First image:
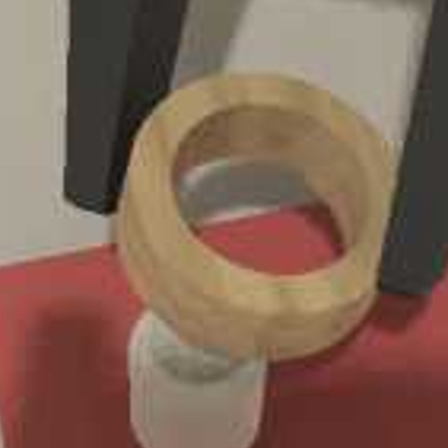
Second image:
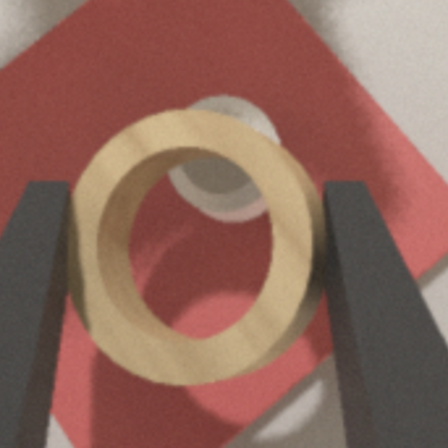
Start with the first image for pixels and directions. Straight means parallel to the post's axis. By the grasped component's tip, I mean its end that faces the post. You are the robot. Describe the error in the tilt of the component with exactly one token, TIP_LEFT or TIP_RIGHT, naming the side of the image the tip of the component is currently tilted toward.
TIP_LEFT
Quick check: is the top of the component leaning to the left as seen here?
No.
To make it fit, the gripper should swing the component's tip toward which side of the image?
Right
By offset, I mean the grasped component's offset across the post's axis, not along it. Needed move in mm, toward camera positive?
10.6 mm
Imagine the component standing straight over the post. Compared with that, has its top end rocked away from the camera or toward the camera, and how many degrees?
Toward the camera, 2.9 degrees.
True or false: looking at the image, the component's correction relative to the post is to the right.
False
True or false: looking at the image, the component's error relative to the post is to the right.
True
